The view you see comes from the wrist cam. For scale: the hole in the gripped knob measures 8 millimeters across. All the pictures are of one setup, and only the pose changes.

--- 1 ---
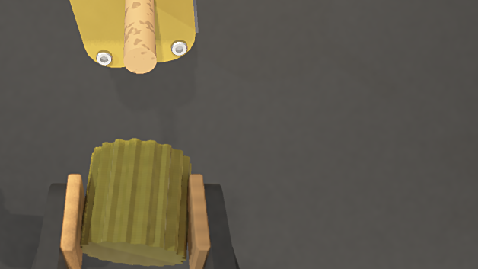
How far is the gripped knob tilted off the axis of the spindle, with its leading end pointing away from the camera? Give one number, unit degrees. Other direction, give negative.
-14
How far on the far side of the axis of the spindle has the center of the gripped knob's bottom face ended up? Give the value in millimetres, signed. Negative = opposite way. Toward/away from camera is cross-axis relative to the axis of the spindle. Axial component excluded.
-0.1
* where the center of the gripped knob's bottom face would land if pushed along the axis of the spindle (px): (140, 60)
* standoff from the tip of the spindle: 29.3 mm

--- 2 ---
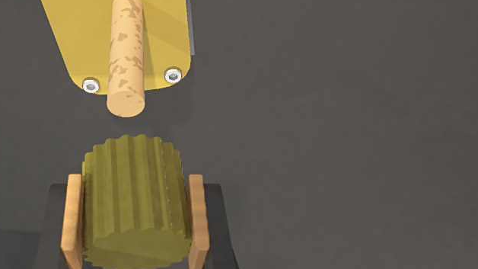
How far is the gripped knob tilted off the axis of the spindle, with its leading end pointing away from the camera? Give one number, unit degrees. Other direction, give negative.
-3
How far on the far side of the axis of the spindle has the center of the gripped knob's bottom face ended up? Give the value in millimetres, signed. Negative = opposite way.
3.3
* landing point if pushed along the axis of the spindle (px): (132, 115)
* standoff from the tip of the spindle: 12.6 mm

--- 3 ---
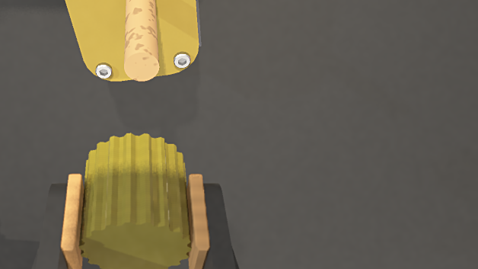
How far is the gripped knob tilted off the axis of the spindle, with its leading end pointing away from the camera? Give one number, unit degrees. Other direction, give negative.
-3
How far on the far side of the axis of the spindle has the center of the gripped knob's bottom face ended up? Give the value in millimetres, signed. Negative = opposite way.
6.2
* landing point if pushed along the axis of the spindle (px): (135, 89)
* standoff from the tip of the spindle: 22.9 mm

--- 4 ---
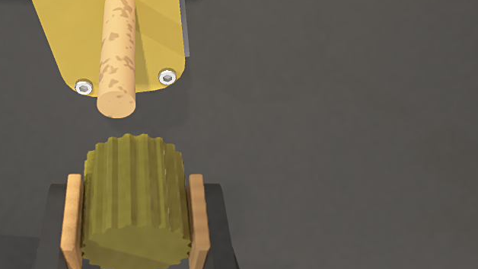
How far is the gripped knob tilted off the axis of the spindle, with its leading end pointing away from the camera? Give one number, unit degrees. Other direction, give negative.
-1
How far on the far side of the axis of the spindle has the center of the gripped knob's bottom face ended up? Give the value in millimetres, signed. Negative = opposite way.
5.3
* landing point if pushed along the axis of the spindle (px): (134, 123)
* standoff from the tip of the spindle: 10.8 mm

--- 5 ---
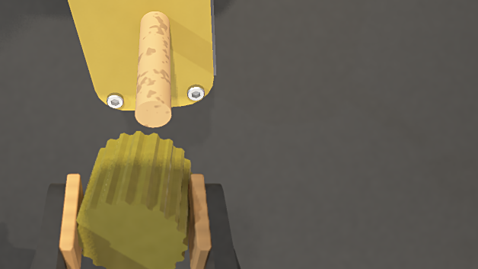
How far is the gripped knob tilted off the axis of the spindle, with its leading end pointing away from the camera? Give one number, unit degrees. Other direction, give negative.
9
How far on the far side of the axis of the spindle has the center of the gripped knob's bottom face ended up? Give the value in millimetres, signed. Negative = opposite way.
2.5
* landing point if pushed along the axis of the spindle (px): (145, 122)
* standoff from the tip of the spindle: 13.2 mm

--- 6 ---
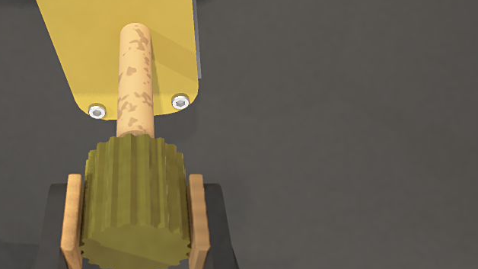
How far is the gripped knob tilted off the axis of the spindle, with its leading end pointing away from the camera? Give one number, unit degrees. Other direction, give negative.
0
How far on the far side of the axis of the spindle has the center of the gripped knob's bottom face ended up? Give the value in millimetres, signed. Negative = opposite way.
0.0
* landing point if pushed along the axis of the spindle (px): (135, 142)
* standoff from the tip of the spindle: 5.5 mm

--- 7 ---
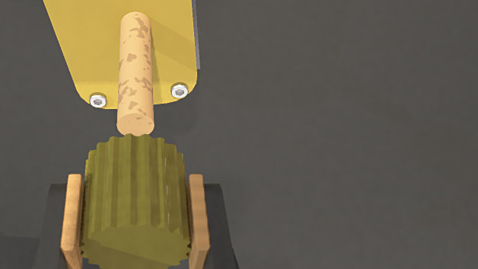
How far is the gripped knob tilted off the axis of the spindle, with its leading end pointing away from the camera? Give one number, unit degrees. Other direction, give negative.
0
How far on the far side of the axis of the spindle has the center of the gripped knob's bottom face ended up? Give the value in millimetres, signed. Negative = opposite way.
0.0
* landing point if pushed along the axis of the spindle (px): (135, 125)
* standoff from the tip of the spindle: 10.0 mm

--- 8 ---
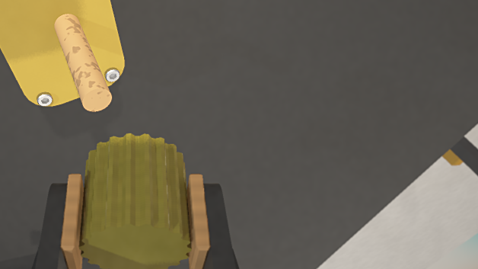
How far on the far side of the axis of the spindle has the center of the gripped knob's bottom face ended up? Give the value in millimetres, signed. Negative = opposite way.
-10.4
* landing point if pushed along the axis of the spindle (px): (93, 67)
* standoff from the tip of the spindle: 30.6 mm
